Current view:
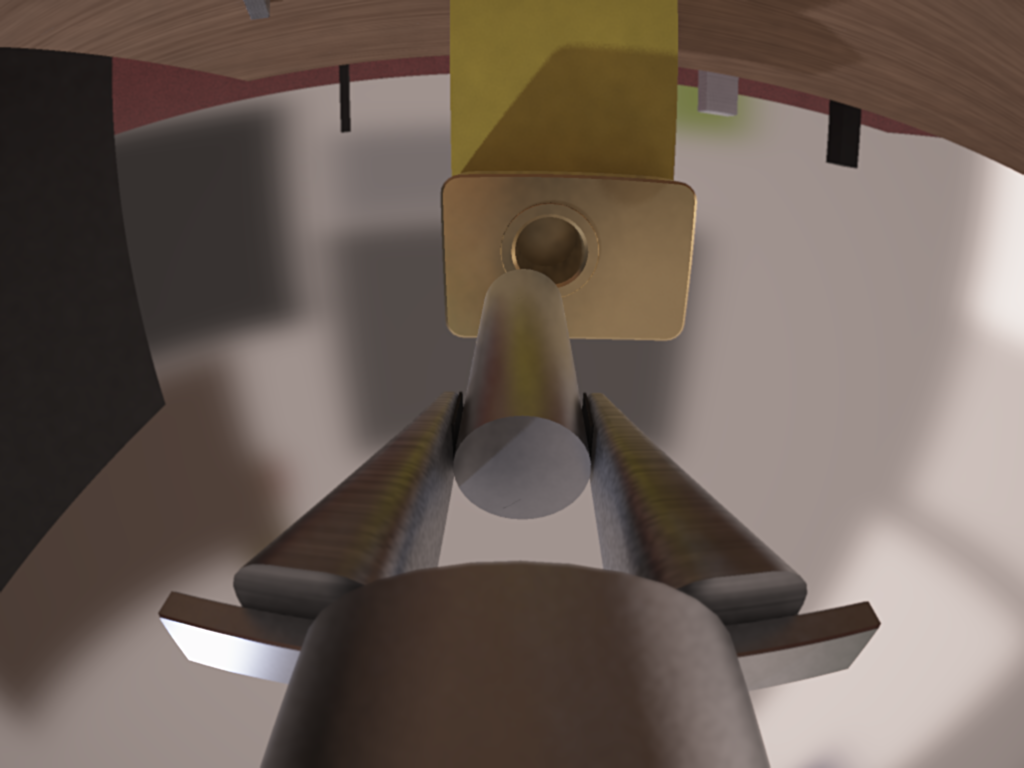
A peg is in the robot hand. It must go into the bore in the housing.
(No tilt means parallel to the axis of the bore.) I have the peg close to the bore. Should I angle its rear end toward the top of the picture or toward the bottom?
Top
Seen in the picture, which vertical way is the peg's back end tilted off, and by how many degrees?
Down, 5°
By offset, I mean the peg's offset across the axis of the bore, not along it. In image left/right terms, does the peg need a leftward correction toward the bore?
No
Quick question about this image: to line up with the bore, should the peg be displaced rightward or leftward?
It should be displaced rightward.
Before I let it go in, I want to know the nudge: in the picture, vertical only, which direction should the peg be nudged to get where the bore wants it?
Up
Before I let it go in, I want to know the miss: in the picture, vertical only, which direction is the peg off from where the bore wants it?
Down
